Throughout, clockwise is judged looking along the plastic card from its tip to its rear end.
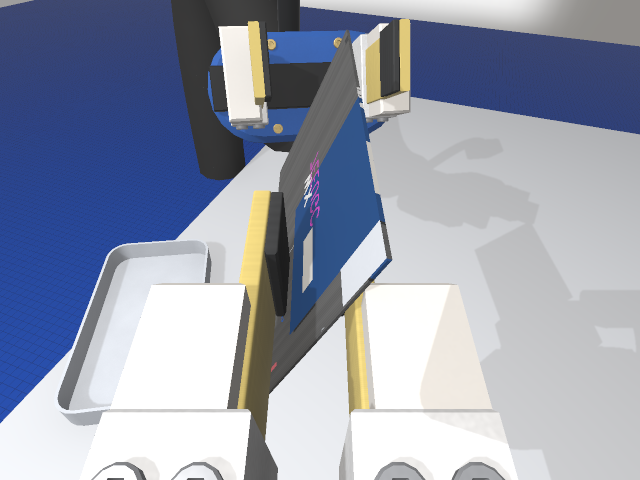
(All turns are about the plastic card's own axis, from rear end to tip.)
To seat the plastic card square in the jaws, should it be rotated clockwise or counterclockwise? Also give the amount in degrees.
clockwise, 25°
